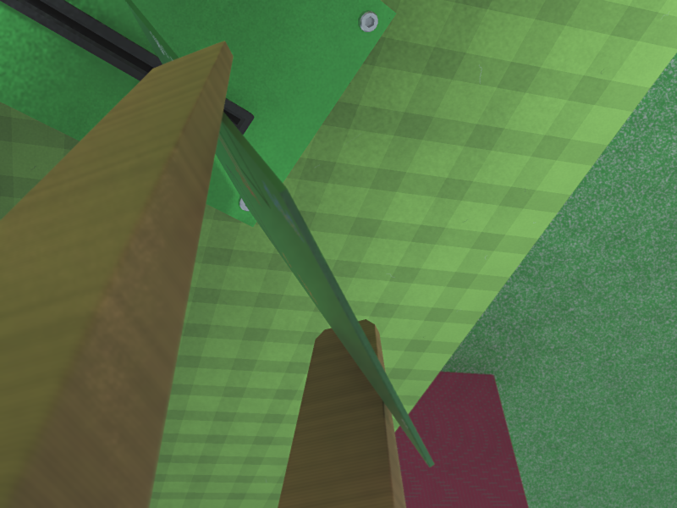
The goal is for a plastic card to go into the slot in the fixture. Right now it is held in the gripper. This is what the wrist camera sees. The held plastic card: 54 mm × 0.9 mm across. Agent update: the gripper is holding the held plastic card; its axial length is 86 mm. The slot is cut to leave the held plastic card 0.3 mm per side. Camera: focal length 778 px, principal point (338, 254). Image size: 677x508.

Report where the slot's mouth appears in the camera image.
(136, 62)

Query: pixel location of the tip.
(193, 112)

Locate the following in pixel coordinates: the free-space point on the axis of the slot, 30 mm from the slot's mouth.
(169, 107)

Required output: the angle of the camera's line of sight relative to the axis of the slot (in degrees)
18.5°

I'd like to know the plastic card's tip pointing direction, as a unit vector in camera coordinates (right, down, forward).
[-0.40, -0.49, 0.77]

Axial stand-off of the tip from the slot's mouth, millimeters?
10 mm

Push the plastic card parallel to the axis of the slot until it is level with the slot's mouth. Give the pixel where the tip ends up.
(181, 97)

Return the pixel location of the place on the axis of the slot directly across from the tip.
(146, 76)

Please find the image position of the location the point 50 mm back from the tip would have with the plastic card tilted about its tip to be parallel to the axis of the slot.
(273, 214)

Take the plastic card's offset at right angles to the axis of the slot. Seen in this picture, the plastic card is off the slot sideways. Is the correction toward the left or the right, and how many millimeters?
Toward the left, 9 mm

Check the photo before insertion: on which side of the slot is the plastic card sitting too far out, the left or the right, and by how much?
The right, 9 mm

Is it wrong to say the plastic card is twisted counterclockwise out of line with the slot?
Yes

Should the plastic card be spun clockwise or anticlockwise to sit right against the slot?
anticlockwise

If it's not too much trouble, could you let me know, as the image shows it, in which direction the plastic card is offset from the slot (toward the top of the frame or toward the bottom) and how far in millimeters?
Toward the bottom of the frame, 9 mm

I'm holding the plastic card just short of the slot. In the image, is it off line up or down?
down

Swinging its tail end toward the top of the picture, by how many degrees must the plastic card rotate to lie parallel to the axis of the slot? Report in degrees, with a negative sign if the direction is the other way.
1.5

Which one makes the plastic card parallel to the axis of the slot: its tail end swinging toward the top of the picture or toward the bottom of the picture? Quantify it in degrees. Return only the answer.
Up, 1.5°
